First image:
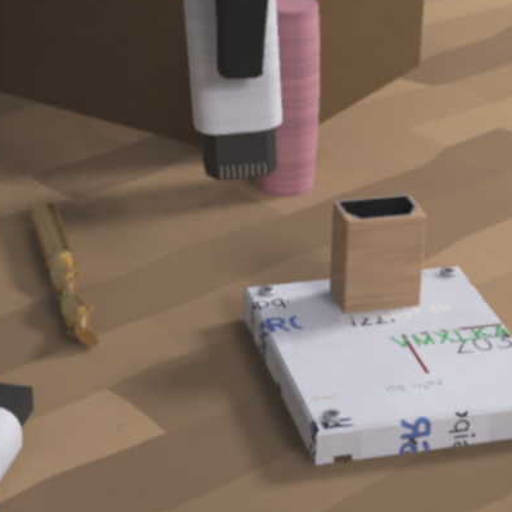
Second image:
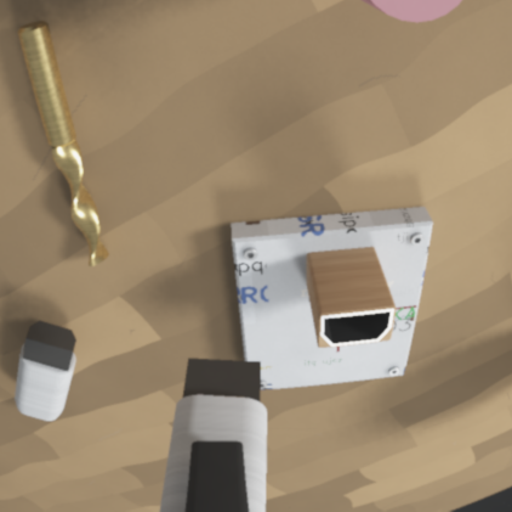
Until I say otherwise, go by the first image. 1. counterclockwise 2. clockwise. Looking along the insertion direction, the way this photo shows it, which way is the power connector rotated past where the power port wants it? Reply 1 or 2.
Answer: 2
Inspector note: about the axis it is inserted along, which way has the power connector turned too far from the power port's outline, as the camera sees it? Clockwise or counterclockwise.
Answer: clockwise
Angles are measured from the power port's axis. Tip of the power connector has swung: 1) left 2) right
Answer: 2
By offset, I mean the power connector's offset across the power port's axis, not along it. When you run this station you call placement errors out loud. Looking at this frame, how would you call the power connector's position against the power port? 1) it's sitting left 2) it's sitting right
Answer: 1
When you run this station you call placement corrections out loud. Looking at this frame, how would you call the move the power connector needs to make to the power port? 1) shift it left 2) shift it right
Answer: 2
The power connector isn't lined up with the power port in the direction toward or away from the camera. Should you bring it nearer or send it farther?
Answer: Farther
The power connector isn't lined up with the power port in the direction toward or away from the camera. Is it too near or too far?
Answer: Too near
